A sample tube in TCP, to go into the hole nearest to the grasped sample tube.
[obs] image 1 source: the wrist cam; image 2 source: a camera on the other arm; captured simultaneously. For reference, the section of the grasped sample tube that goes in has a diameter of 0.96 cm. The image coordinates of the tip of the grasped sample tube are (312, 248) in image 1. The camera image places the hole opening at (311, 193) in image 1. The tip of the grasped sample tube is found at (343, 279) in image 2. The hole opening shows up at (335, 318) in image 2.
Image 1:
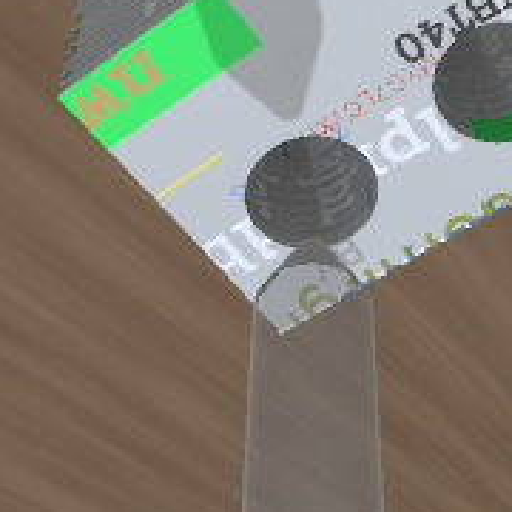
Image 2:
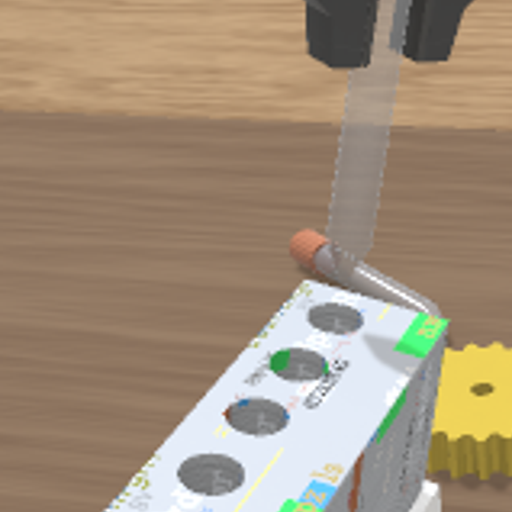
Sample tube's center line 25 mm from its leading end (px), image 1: (312, 455)
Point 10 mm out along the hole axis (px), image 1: (322, 250)
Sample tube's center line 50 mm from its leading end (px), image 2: (377, 52)
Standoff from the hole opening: 9.7 mm
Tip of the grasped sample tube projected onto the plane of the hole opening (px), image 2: (338, 317)
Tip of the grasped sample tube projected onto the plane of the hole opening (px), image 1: (302, 193)
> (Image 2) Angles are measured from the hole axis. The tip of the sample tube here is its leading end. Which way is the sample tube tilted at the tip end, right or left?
Left
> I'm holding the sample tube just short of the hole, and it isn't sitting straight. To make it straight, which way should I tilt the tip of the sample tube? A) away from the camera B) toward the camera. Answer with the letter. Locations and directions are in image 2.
A
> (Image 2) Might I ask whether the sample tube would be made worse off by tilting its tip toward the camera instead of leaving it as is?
Yes
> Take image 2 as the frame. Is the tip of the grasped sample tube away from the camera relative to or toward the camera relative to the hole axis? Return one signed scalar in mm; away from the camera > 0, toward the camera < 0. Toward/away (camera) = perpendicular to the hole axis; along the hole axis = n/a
0.4
